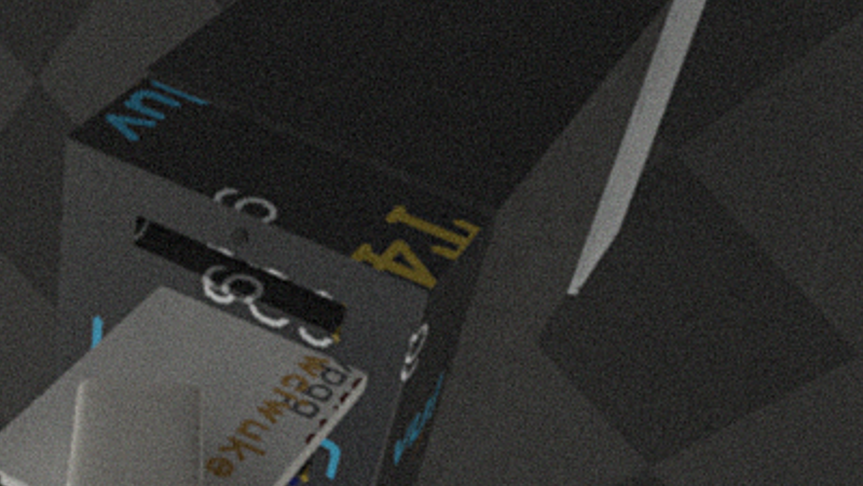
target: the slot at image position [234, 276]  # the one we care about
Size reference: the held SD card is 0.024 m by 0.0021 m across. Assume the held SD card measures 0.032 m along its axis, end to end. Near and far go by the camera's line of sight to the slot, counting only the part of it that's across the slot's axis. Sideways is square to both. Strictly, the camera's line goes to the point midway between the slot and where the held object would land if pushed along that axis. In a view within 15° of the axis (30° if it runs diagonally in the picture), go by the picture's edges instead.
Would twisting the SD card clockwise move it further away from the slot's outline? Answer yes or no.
No
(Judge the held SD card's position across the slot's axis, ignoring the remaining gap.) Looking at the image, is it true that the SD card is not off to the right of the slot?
No
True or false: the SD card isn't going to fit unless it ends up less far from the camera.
False
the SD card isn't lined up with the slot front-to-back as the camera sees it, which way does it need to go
back, away from the camera
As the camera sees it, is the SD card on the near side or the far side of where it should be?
the near side
